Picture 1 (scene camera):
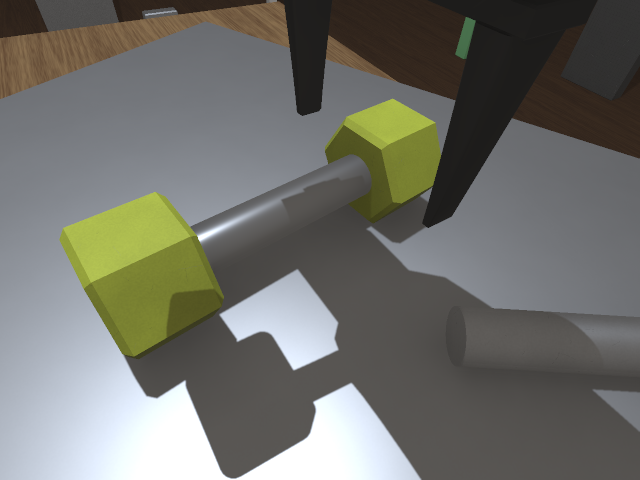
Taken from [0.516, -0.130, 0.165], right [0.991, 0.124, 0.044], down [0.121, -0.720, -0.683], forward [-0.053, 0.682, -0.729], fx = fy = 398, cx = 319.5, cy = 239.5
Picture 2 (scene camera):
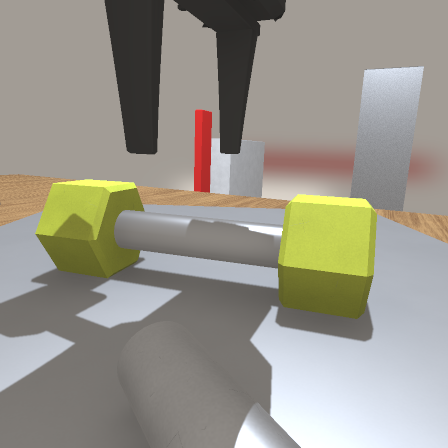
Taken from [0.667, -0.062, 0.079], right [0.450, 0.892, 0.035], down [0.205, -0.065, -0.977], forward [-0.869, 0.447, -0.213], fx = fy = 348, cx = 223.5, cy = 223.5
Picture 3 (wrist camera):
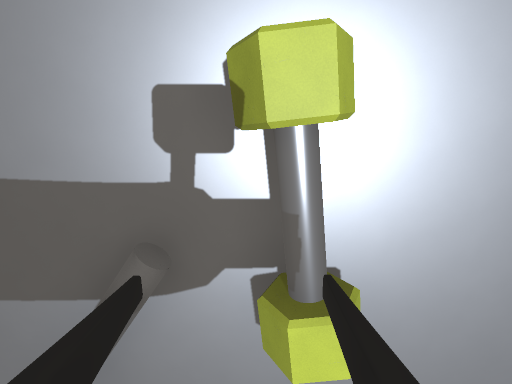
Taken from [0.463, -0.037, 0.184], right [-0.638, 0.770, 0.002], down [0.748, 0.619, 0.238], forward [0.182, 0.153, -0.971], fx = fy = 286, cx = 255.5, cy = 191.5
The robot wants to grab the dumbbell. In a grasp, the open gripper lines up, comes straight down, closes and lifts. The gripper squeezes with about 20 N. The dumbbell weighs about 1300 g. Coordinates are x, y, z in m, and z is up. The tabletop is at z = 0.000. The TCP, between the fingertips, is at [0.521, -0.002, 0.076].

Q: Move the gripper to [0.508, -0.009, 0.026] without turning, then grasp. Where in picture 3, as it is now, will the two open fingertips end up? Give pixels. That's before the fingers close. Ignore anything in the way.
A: [178, 214] and [309, 214]

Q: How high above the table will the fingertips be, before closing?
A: 0.026 m

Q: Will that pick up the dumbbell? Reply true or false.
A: false

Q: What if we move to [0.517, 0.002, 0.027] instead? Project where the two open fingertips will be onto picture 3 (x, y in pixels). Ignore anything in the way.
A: [183, 239] and [313, 238]

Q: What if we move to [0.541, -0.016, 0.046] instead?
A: [121, 265] and [265, 265]

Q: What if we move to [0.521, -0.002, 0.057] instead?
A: [157, 264] and [313, 263]

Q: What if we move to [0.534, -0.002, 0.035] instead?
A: [156, 261] and [290, 260]
